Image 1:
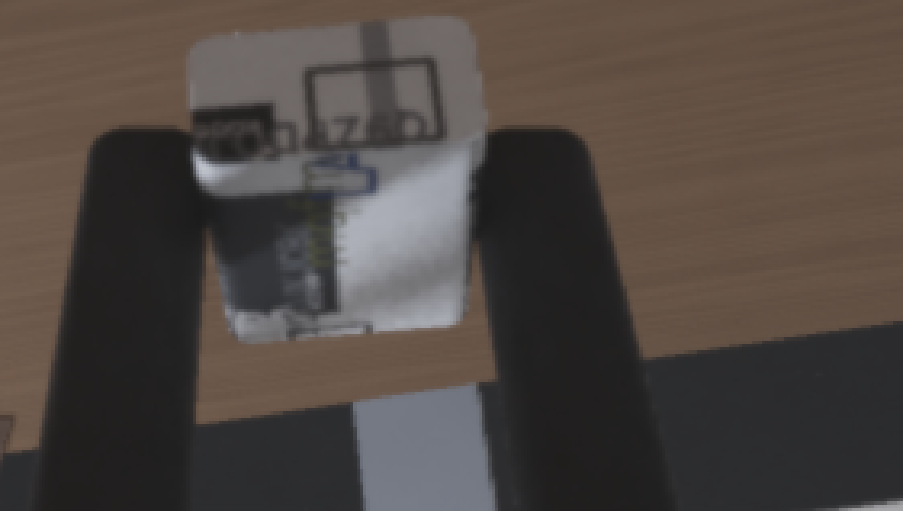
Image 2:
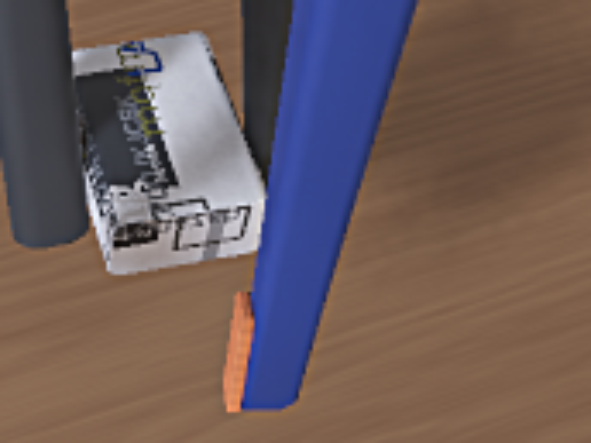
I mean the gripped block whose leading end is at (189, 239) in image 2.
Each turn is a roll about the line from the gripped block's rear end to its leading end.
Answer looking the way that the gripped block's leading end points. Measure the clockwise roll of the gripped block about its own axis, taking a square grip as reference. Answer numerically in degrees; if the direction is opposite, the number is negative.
-4
